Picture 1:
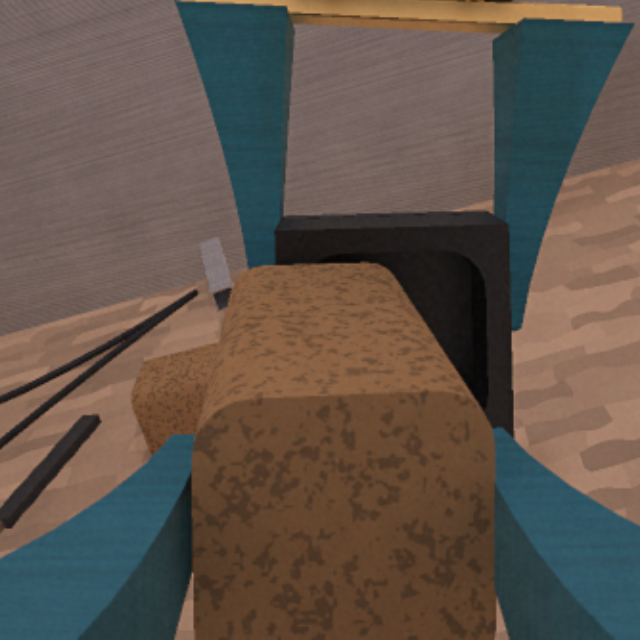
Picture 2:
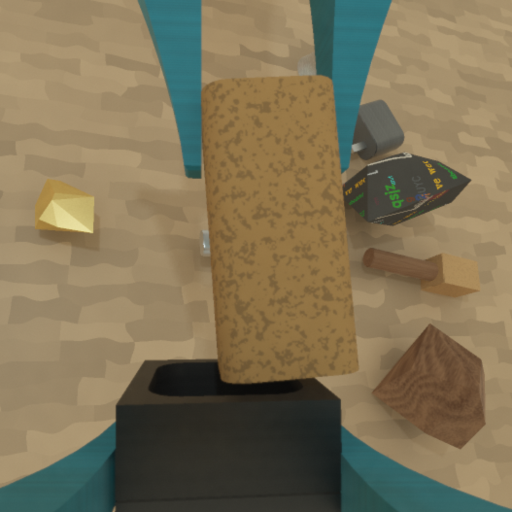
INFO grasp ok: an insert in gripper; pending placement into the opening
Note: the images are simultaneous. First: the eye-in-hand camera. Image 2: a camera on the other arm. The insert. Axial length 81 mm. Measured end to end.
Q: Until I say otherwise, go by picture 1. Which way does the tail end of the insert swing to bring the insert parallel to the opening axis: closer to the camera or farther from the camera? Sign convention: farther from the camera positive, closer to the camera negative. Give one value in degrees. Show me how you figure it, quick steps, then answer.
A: If it were straight, the insert would be seen about 16° from end-on
It's seen about 17° from end-on
Its tail end leans 17 - 16 = 1° farther from the camera, so its tip points closer to the camera
Final answer: -1
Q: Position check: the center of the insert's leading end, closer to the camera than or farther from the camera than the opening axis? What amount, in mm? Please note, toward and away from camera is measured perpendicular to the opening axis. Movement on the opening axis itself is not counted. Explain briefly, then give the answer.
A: Picture 1: tip at (316, 348), opening at (394, 345)
Picture 2: tip at (281, 365), opening at (223, 375)
Let g be the gap along the axis, d the offset away from picture 1's camera, and s the offset to the right in picture 1
s ≈ -17.8 mm
In picture 1 it looks -3.7 mm out along the axis: 0.28 g + 0.95 d + 0.16 s = -3.7
In picture 2 it looks 3.0 mm out along the axis: 0.97 g + 0.22 d - 0.03 s = 3.0
Solving: g = 2.9 mm, d = -1.8 mm
Final answer: 1.8 mm closer
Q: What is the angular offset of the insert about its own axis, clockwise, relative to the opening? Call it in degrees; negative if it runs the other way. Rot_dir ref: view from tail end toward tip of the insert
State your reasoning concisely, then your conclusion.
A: Across its tip, its midline runs from (230, 352) to (400, 345)
Matched to the opening, that would run from (230, 353) to (400, 344)
So it's rolled about 1° clockwise
Final answer: +1
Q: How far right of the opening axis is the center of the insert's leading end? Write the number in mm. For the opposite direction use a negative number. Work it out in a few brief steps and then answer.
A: Tip at (316, 348), opening at (394, 345)
Gap along the axis ≈ 2.9 mm
Pushed straight in, it lands at (316, 345)
Its miss has a component of 77.8 px left
Scale that way ≈ 4.36 px/mm
Offset = 77.8 / 4.36 = 17.8 mm
Final answer: -17.8
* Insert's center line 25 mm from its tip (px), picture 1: (322, 388)
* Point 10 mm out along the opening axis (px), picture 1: (398, 357)
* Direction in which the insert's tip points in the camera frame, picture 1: [-0.09, -0.03, 1.00]
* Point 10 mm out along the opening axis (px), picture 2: (223, 342)
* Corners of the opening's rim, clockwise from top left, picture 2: (159, 362), (278, 360), (311, 393), (143, 397)
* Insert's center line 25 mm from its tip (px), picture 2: (275, 283)
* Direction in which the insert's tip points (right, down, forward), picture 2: [0.07, 1.00, -0.06]
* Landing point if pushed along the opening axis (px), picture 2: (281, 375)
